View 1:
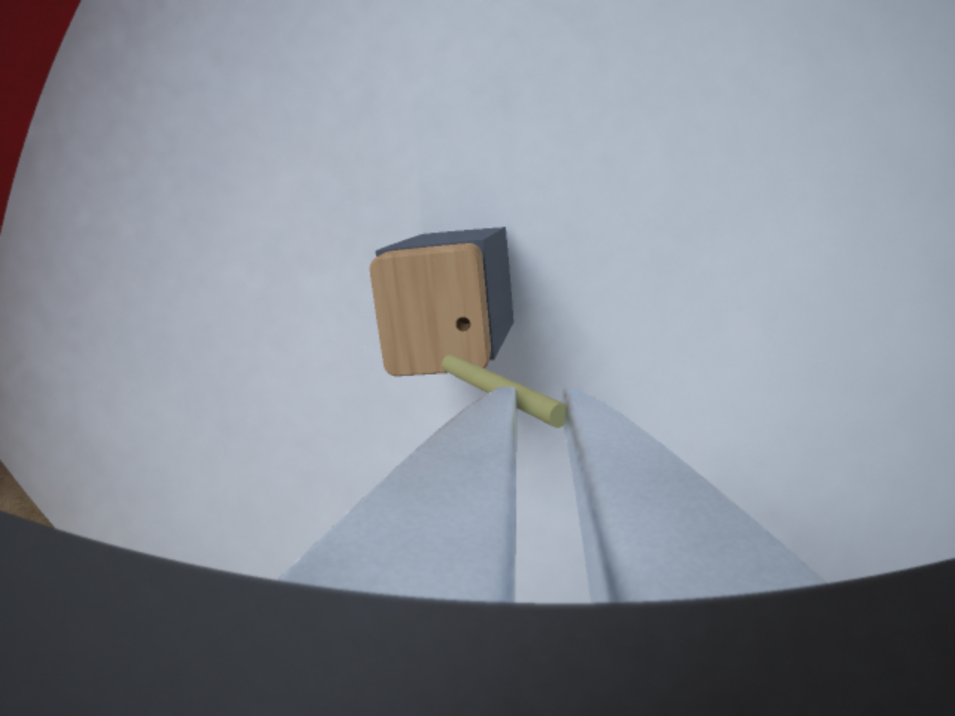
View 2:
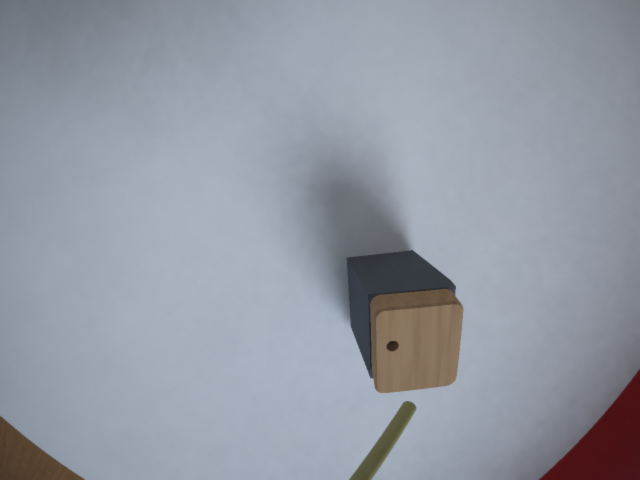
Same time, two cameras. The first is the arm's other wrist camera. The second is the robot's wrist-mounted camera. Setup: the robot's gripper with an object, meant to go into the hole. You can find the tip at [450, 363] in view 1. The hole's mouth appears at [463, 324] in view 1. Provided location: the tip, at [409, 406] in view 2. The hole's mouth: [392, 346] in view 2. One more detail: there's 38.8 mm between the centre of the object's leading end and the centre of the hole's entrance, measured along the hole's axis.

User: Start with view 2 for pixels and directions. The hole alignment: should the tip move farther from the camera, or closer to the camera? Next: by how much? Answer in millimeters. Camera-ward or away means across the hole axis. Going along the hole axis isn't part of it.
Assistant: 1 mm farther
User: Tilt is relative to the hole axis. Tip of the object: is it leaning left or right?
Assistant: Right.
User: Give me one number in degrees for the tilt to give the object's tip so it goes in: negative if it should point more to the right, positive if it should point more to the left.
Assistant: +32.1°
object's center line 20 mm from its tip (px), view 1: [486, 381]
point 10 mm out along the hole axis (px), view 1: [460, 332]
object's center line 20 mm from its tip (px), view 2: [380, 450]
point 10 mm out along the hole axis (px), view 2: [396, 359]
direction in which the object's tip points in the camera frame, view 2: [0.56, -0.28, 0.78]
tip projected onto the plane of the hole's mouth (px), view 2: [392, 344]
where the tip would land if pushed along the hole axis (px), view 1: [463, 325]
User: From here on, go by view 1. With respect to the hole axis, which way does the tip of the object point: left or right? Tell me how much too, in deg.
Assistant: 28.1° left
